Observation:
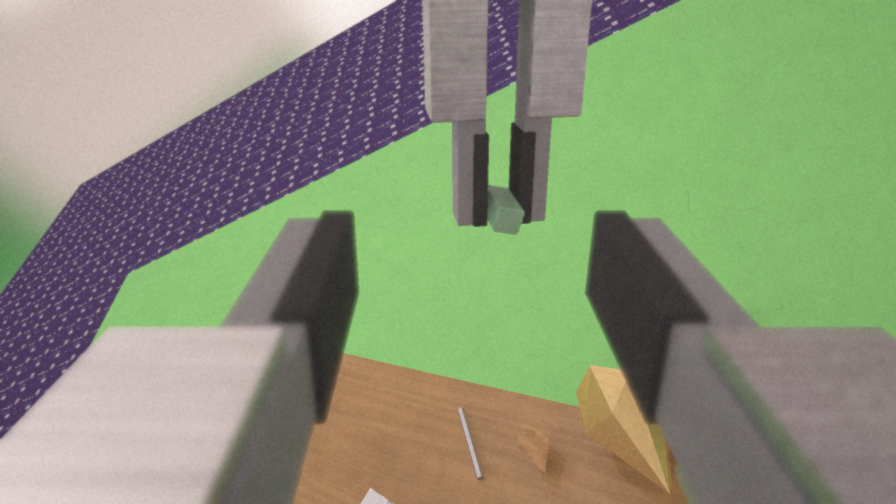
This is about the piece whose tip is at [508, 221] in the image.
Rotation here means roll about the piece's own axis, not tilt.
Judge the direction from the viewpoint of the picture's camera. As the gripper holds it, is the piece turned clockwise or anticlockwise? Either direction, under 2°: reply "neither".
Clockwise
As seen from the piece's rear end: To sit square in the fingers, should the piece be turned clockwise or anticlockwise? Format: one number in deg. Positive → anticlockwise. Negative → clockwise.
-13
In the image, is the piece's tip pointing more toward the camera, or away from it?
Toward
